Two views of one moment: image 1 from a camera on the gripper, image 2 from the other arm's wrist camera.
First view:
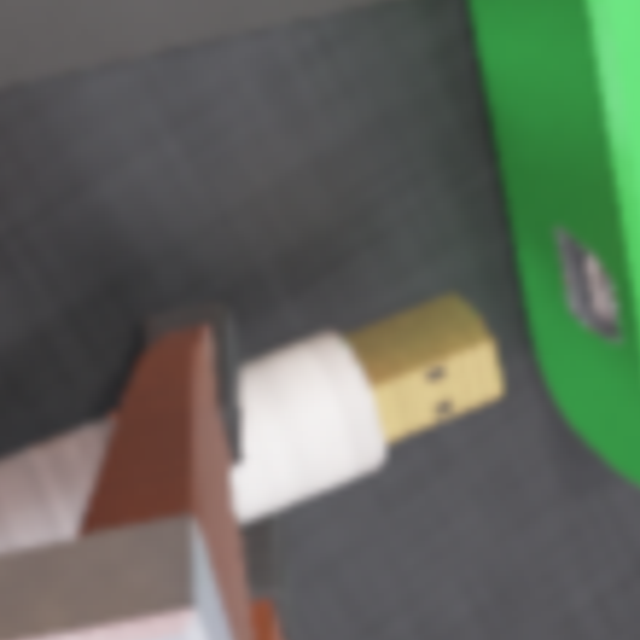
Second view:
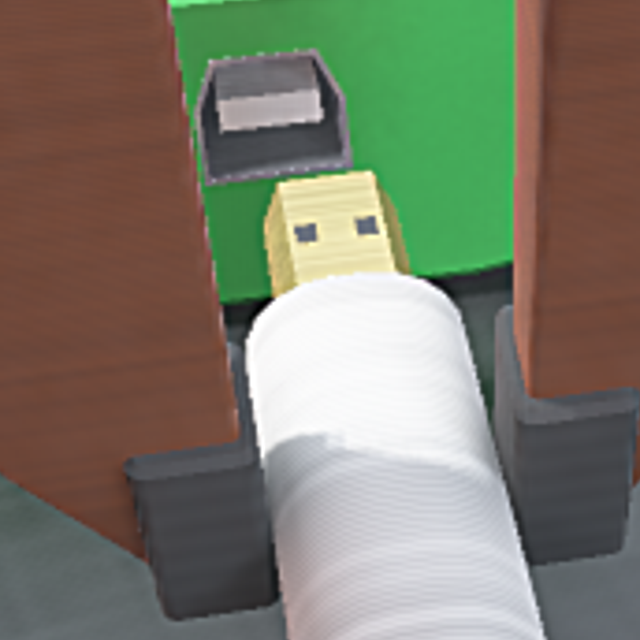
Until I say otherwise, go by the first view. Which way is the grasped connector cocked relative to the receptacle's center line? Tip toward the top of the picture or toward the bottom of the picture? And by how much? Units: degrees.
2 degrees down

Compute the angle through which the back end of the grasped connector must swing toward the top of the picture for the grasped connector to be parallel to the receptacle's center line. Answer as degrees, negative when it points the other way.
-2

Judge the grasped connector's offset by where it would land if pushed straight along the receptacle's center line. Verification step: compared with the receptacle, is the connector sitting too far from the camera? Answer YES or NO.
YES

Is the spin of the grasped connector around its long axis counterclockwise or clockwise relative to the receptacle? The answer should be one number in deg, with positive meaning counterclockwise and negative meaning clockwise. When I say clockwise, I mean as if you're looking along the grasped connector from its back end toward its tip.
0

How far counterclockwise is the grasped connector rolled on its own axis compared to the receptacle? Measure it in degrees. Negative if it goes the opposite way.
0

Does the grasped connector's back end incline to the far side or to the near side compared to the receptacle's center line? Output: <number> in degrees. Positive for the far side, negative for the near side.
3

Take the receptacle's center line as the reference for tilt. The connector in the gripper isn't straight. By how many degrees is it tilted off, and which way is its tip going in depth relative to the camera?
3°, tip toward the camera

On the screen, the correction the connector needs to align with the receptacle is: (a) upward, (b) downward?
(a) upward
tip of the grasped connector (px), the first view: (481,347)
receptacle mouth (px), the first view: (589,289)
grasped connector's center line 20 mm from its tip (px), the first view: (272,431)
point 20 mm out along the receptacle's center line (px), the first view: (389,379)
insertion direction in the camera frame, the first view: [0.89, -0.38, 0.24]
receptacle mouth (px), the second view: (271,116)
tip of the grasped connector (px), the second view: (330,223)
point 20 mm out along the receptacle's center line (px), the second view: (304,288)
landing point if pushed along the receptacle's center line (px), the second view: (312,139)
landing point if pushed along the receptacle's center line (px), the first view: (581,302)

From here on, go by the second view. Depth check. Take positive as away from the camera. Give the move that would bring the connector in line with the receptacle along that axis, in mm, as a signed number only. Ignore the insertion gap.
-2
